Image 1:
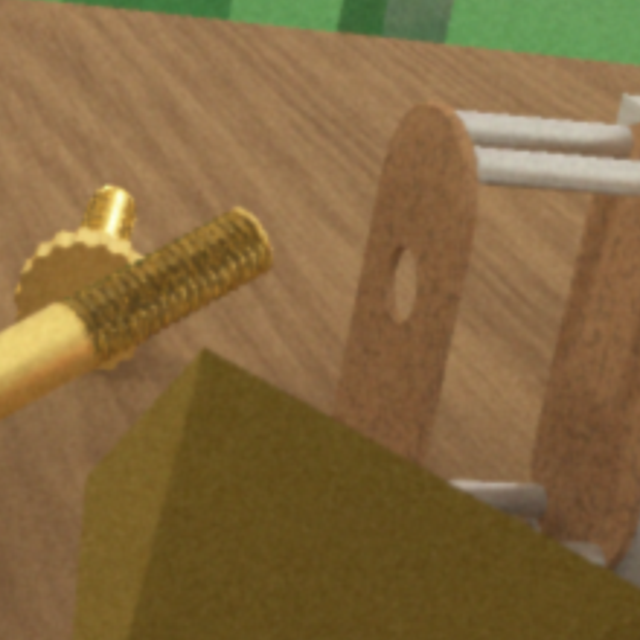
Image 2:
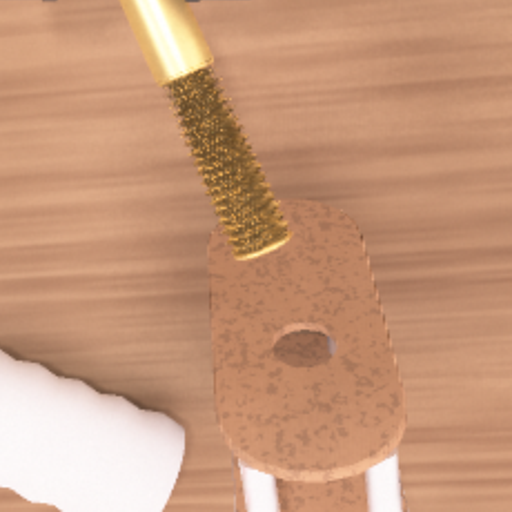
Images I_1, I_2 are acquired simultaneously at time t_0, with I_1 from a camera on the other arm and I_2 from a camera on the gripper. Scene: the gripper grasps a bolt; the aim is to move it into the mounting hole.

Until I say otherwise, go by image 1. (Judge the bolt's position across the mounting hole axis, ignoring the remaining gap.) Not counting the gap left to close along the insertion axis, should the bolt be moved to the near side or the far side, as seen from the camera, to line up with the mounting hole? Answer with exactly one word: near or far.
far

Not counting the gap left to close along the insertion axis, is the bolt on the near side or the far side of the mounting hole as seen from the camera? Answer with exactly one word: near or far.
near

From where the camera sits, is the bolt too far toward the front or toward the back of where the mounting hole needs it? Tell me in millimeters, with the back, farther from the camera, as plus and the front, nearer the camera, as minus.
-6.4 mm

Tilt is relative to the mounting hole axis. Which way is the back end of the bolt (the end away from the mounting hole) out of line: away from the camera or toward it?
Toward it

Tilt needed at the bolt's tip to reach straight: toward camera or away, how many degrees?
Toward, 9°

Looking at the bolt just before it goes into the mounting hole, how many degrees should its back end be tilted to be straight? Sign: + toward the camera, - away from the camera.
-9°

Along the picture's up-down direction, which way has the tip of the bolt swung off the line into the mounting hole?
Upward

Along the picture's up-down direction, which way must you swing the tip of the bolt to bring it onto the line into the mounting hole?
Downward

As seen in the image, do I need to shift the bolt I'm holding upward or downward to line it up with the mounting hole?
downward

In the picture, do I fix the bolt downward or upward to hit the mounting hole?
Fix it downward in the picture.

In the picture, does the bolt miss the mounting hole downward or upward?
It misses upward in the picture.
